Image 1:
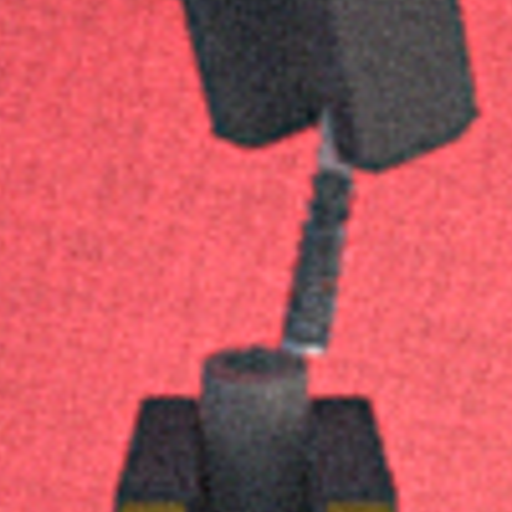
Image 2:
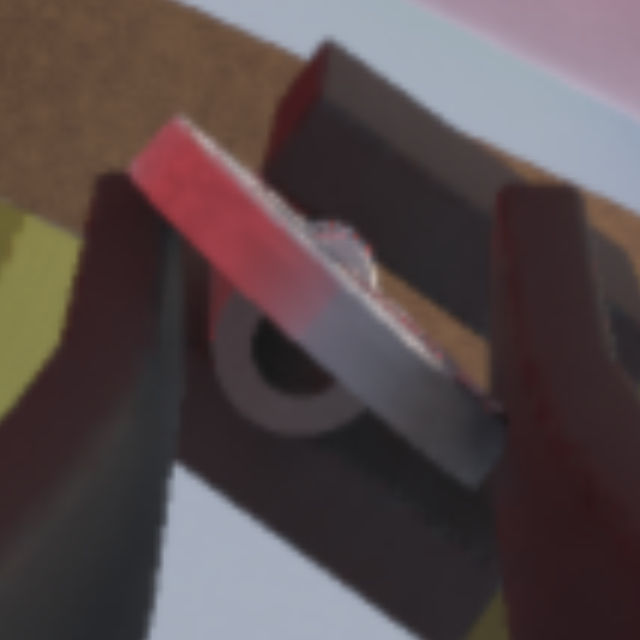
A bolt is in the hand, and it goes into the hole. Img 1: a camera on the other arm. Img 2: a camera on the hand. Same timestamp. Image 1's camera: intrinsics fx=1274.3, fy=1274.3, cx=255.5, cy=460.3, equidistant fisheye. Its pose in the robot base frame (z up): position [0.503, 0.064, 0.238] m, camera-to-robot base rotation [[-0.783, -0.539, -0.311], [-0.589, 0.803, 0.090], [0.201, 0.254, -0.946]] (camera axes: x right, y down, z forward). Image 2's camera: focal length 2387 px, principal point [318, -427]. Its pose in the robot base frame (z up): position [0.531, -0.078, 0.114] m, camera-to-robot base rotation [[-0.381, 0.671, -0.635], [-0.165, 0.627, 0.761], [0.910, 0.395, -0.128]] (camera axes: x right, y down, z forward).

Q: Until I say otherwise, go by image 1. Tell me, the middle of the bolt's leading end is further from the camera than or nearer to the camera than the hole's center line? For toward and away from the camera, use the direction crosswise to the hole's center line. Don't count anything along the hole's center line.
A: further
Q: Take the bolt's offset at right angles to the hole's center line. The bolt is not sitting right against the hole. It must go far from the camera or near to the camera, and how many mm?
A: Near to the camera, by 1.9 mm.
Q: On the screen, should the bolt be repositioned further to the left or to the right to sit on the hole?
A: It should be repositioned further to the left.
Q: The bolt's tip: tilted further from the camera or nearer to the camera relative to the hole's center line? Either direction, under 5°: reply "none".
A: nearer
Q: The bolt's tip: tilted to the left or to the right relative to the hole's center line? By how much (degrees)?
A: 10.1° left
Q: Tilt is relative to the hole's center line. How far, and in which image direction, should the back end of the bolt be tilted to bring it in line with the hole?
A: 10.1° to the left
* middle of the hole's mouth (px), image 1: [254, 363]
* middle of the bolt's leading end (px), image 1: [303, 348]
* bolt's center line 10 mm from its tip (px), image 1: [320, 252]
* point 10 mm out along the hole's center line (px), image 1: [253, 268]
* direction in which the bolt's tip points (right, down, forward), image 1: [-0.17, 0.95, 0.25]
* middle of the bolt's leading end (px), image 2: [324, 269]
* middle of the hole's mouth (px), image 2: [301, 346]
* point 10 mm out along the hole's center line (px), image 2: [308, 404]
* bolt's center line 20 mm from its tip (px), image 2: [323, 286]
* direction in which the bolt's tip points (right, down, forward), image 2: [0.01, 0.24, 0.97]
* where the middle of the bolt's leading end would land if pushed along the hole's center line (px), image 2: [323, 265]
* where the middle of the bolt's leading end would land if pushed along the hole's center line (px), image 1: [303, 356]
